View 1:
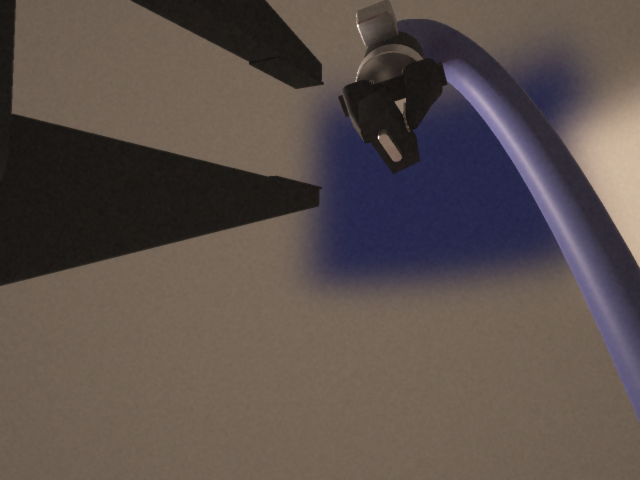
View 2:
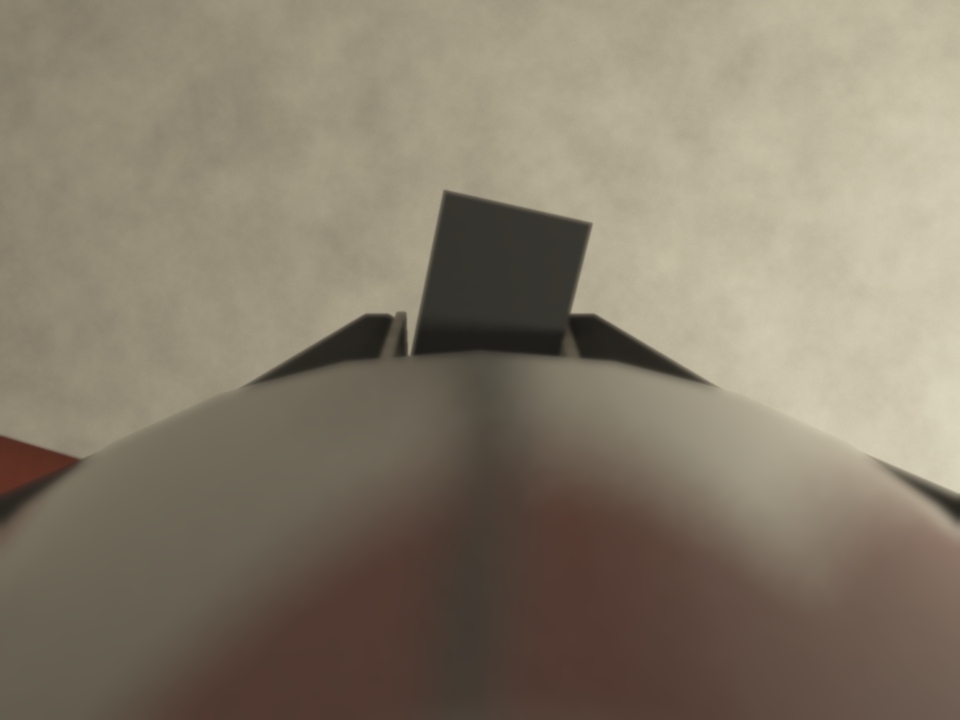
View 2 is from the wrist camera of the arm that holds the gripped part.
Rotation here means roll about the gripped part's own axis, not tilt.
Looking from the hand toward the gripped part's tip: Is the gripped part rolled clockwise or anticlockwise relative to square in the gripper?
clockwise
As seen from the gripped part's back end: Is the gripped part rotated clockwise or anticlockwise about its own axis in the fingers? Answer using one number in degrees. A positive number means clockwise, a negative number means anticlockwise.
12
